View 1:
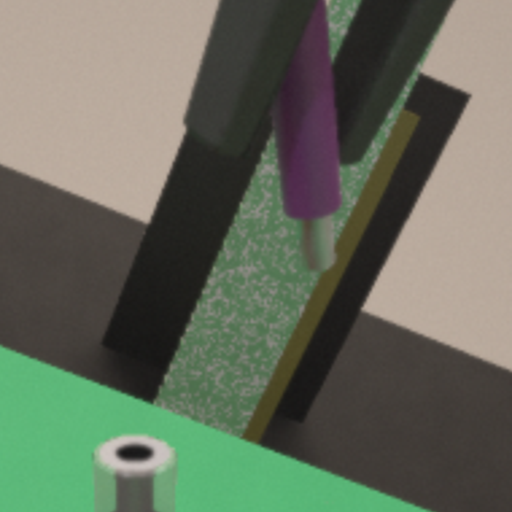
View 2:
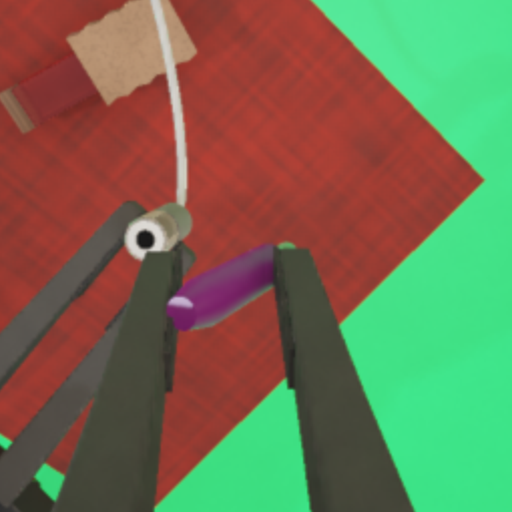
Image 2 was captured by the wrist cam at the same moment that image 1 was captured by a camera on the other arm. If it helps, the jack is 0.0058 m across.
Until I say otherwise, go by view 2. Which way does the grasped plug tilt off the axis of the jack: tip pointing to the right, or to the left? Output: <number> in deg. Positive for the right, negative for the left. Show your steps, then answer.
Tip at (288, 253)
30 mm back along its center line: (229, 286)
If it were straight, that would be at (274, 286)
The difference has a component of 46.2 px to the left
At about 5.22 px/mm, that's 46.2 / 5.22 = 8.9 mm
Its rear end leans asin(8.9 / 30) = 17° that way, so its tip points to the right
=> 17
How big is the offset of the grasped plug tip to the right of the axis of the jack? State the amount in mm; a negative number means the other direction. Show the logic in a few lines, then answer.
Tip at (288, 253), jack at (145, 239)
Gap along the axis ≈ 19.5 mm
Pushed straight in, it lands at (295, 237)
Its miss has a component of 150.1 px to the right
Scale that way ≈ 3.7 px/mm
Offset = 150.1 / 3.7 = 40.6 mm
=> 40.6
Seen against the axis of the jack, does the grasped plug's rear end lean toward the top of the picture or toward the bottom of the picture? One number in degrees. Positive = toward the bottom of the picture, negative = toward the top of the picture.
1
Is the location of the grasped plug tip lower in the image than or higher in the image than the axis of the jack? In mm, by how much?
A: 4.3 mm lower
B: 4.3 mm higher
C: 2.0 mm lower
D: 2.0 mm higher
D
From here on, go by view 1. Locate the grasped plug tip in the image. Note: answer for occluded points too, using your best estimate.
(318, 266)
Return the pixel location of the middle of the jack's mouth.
(134, 453)
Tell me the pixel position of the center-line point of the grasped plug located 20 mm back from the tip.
(306, 151)
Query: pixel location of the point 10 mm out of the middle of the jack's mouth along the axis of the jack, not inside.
(134, 390)
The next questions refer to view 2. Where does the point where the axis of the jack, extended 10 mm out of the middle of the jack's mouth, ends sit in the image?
(133, 247)
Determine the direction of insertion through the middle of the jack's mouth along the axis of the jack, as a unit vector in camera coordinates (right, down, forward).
[0.17, -0.06, 0.98]
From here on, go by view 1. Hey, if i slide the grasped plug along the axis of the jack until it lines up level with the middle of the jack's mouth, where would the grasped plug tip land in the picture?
(308, 375)
